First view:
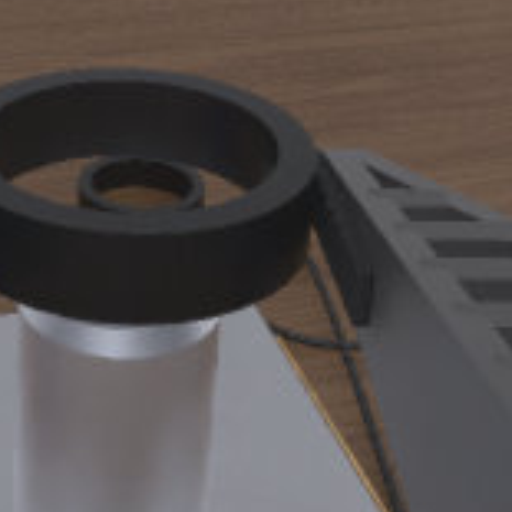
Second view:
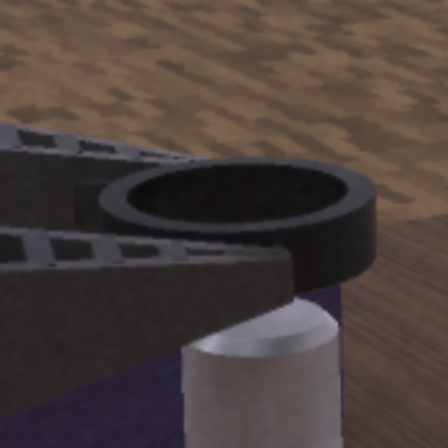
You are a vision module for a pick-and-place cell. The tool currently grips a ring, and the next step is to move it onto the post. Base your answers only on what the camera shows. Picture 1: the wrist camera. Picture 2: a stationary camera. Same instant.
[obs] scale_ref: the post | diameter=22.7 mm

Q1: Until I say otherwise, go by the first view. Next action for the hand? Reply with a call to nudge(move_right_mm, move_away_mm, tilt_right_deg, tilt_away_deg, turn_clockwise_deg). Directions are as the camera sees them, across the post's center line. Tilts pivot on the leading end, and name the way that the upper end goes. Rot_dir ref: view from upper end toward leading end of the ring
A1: nudge(-0.3, 2.7, 1, 0, 0)
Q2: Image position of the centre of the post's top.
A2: (120, 282)
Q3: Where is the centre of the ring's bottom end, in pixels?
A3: (125, 222)
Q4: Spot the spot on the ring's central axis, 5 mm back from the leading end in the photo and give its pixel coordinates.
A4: (127, 181)
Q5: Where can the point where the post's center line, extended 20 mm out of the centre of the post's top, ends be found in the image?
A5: (127, 118)
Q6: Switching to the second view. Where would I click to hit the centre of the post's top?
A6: (259, 316)
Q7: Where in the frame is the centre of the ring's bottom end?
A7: (239, 259)
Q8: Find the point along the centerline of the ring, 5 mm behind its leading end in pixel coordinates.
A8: (238, 225)
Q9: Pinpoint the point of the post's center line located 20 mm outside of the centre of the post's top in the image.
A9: (256, 182)
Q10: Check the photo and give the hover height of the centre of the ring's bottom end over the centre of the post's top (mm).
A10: 8.9 mm
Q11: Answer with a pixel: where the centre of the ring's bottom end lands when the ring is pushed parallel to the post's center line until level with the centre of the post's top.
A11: (241, 318)
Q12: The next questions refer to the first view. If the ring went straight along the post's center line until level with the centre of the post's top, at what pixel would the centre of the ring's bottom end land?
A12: (122, 295)
